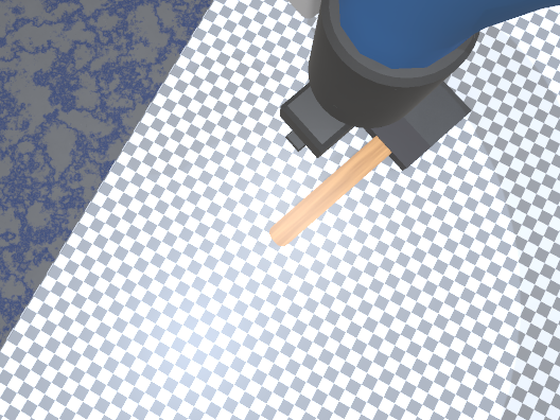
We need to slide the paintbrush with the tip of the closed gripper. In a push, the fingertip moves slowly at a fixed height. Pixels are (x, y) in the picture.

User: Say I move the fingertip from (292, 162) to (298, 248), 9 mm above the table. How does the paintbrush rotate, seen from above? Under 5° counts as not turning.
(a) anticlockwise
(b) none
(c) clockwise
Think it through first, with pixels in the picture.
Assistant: In the picture, it goes mostly down.
The center of mass is at (381, 146).
The push's line passes left of the center of mass.
Pushing down, left of the center of mass, turns it counterclockwise.
Answer: a
